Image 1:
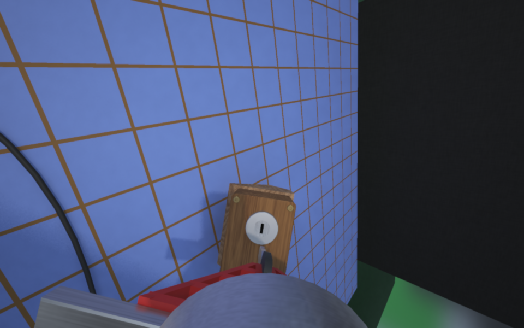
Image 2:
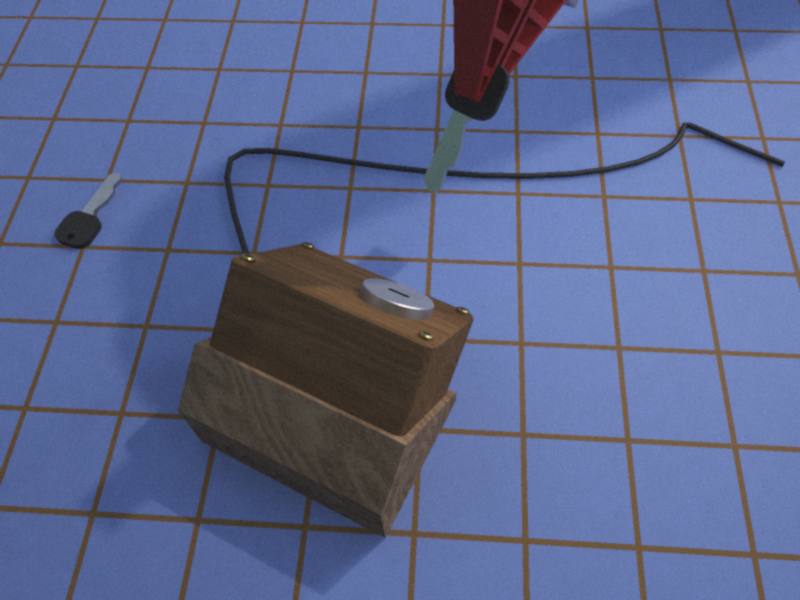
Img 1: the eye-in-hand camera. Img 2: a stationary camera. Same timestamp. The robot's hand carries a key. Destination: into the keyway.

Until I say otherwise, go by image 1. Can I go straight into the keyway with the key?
Not yet. Swing the key's rear end 6° away from the viewer, pivoting on its leading end. Roll it 5° anticlockwise, as seen from its rear end. Shift the key 0.6 mm toward the viewer. Then guide it straight in.
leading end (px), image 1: [261, 249]
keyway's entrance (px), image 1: [261, 228]
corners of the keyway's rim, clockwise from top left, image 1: [261, 223], [264, 223], [262, 233], [259, 233]
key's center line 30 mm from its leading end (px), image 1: [262, 267]
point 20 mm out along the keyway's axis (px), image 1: [261, 236]
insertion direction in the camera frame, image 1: [0.01, -0.01, 1.00]
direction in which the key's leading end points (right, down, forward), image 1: [-0.03, 0.09, 1.00]
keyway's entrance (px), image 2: [398, 293]
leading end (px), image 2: [431, 190]
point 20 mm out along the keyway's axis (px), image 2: [414, 245]
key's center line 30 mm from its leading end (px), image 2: [464, 116]
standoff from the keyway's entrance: 42.3 mm
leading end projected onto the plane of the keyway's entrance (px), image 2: [397, 292]
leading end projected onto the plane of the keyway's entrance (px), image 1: [261, 229]
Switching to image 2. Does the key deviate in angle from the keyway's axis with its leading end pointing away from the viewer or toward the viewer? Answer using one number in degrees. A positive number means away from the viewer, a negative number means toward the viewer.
3
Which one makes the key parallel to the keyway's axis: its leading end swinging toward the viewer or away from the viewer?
toward
